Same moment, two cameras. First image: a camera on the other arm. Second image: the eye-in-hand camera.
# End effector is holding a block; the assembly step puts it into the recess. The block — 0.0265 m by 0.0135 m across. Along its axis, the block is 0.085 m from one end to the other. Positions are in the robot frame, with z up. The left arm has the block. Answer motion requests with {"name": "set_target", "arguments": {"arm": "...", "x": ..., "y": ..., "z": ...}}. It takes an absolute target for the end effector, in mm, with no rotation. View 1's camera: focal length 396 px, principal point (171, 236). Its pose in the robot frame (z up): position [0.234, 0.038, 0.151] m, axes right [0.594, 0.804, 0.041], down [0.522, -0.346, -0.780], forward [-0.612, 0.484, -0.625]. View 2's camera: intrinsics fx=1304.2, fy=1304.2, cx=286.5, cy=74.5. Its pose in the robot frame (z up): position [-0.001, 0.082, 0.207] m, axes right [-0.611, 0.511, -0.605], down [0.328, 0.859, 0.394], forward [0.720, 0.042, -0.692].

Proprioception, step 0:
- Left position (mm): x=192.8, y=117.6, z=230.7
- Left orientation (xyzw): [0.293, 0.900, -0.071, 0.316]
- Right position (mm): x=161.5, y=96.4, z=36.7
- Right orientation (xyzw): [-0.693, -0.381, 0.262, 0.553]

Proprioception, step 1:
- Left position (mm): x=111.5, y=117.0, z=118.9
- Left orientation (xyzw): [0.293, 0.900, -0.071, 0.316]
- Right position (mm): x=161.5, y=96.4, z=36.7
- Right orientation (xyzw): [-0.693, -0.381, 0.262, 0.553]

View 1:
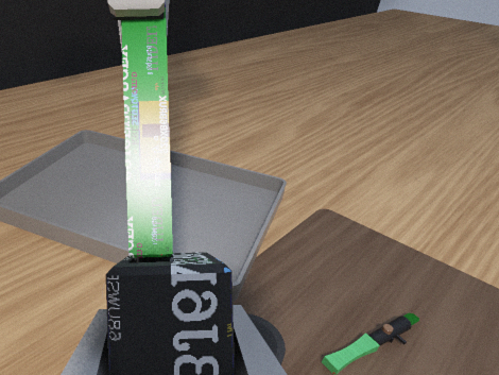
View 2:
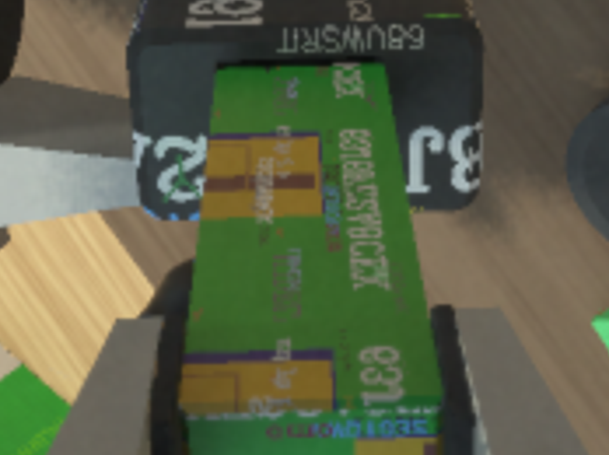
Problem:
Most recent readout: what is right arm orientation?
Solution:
[-0.693, -0.381, 0.262, 0.553]
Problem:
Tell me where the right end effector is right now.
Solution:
x=161.5, y=96.4, z=36.7
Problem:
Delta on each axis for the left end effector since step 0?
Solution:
x=-81.3, y=-0.6, z=-111.8
